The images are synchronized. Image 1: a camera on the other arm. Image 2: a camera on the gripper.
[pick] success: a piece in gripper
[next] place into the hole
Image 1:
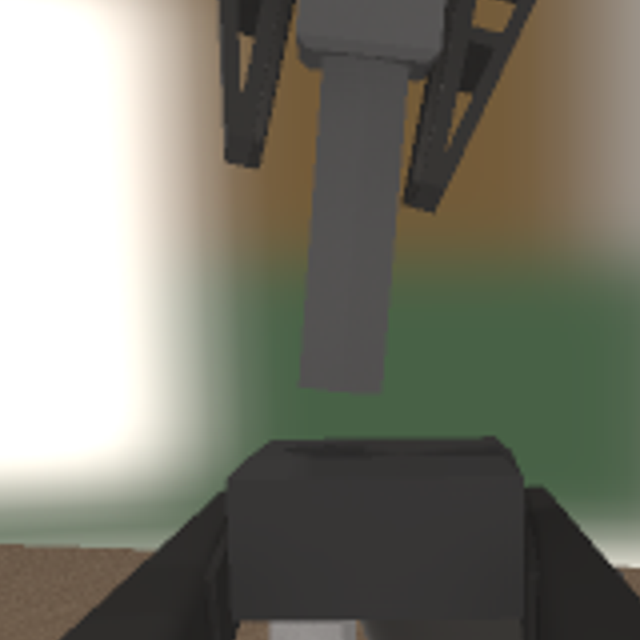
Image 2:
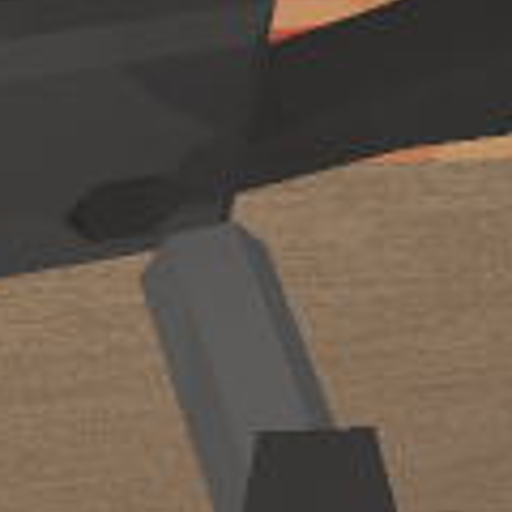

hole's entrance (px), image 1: (325, 449)
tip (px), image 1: (339, 389)
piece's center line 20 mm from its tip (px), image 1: (356, 183)
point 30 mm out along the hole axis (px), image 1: (316, 149)
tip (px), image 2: (202, 261)
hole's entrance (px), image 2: (125, 209)
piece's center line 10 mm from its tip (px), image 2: (244, 379)
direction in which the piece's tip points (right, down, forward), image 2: [-0.32, -0.69, 0.65]
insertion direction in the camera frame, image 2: [-0.30, -0.76, 0.58]
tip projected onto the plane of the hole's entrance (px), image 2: (179, 186)
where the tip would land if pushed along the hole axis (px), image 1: (341, 453)
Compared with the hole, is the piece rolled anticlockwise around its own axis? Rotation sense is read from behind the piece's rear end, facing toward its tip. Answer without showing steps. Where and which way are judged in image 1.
yes
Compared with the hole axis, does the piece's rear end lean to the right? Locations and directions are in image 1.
yes
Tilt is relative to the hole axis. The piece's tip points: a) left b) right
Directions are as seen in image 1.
a
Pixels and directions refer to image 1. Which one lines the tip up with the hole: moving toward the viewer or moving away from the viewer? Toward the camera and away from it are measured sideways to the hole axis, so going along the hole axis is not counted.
away
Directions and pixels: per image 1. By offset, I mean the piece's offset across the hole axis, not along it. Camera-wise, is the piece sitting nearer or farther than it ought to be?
nearer
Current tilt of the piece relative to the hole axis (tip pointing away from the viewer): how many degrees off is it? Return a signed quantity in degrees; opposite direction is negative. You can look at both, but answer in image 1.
1
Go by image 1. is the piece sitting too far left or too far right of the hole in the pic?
too far right
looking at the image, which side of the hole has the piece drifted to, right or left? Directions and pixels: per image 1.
right
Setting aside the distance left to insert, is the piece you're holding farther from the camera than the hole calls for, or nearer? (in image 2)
Nearer
